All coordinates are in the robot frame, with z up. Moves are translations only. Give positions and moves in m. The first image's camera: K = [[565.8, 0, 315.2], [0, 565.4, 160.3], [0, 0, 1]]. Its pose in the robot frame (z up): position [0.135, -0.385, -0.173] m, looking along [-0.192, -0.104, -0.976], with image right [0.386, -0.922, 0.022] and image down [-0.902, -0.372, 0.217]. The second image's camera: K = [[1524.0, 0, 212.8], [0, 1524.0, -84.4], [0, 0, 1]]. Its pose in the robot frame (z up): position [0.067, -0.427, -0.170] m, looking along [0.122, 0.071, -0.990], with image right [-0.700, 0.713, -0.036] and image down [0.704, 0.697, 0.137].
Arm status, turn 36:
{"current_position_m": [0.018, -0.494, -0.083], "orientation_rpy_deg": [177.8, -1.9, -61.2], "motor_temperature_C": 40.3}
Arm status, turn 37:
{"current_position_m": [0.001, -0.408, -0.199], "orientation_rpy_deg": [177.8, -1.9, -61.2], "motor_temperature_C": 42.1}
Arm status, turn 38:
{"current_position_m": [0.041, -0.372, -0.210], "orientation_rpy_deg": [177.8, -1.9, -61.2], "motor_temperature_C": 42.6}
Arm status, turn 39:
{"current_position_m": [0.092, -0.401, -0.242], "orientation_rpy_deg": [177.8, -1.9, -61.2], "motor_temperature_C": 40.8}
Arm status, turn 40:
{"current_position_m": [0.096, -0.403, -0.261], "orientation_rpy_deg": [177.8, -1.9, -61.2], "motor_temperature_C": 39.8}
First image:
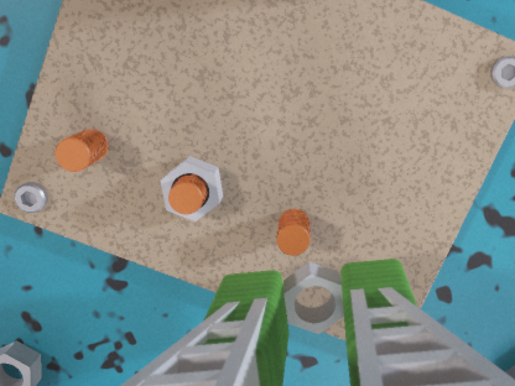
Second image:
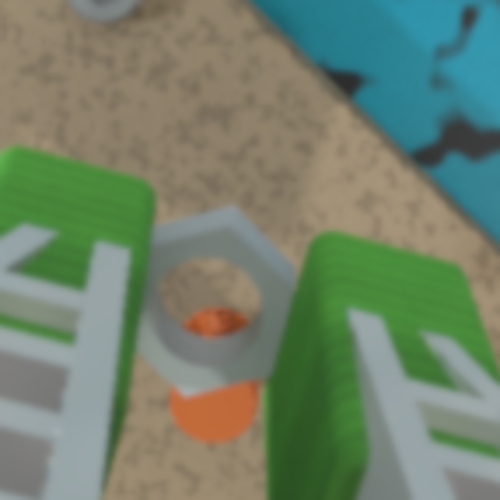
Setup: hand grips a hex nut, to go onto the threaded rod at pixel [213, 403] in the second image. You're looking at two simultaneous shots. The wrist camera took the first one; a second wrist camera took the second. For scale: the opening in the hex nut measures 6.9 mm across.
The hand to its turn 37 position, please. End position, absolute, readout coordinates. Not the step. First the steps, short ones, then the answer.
Now at [0.096, -0.403, -0.261]
Move by [-0.095, -0.005, 0.062]
x: 0.096 - 0.095 = 0.001
y: -0.403 - 0.005 = -0.408
z: -0.261 + 0.062 = -0.199
=> [0.001, -0.408, -0.199]
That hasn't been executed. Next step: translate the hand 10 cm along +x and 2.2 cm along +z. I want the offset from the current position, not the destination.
[0.100, 0.000, 0.022]
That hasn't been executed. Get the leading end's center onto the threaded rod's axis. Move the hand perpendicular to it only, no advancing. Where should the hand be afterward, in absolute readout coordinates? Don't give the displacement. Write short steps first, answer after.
Now at [0.096, -0.403, -0.261]
Move by [0.006, 0.006, 0.000]
x: 0.096 + 0.006 = 0.102
y: -0.403 + 0.006 = -0.397
z: -0.261 + 0.000 = -0.261
=> [0.102, -0.397, -0.261]
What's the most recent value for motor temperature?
39.8 C
